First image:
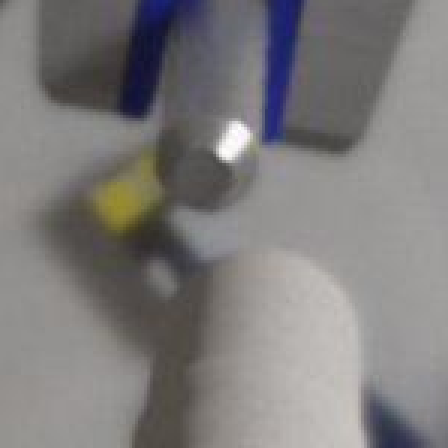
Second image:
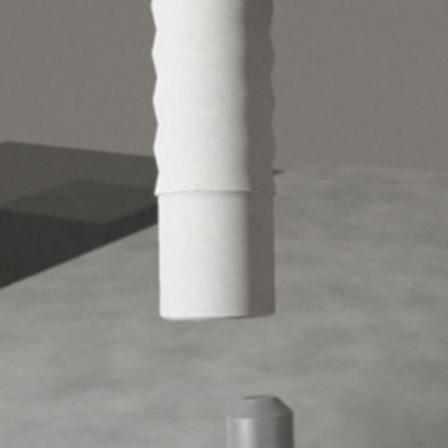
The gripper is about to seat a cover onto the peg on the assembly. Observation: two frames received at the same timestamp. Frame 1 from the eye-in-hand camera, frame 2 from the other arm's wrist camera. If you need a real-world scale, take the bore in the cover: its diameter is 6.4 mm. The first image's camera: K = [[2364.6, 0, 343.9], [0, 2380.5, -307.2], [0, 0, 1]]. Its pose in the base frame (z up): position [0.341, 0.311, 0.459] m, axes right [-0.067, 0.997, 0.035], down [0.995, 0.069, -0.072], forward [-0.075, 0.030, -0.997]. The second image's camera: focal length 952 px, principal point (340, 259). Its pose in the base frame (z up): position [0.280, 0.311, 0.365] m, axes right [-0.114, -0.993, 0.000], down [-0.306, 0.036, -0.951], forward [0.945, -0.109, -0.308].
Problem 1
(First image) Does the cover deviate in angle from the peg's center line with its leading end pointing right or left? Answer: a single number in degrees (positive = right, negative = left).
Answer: 1
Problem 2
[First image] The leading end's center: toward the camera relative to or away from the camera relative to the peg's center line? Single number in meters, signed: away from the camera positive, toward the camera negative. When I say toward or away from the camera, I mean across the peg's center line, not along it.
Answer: 0.0058
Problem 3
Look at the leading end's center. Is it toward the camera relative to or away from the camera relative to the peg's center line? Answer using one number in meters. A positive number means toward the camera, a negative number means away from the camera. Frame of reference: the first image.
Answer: -0.0058
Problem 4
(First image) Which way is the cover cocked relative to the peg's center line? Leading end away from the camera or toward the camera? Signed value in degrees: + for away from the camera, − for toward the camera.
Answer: 0
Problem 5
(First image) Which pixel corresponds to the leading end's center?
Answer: (258, 340)
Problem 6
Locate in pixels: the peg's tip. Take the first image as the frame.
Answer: (204, 175)
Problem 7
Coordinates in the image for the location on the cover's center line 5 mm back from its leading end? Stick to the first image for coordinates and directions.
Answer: (254, 389)
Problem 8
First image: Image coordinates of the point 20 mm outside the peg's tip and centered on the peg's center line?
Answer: (185, 364)
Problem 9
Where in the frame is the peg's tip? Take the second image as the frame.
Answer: (259, 397)
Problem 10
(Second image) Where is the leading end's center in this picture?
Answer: (218, 316)
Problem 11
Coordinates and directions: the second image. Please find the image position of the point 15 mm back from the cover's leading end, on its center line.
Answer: (215, 159)
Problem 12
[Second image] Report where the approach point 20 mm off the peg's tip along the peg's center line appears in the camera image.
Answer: (251, 174)
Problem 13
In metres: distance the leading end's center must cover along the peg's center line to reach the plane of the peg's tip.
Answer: 0.0071 m
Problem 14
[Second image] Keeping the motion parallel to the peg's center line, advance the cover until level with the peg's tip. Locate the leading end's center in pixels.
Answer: (221, 391)
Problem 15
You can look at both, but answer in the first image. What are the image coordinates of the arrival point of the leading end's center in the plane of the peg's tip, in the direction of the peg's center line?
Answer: (261, 275)
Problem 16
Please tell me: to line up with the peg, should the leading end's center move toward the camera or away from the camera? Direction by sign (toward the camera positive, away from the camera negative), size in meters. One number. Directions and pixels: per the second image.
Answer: 0.0058
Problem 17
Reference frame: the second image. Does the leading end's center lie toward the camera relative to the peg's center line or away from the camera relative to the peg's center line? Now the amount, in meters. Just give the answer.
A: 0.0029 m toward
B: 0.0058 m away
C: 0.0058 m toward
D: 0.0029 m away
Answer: B
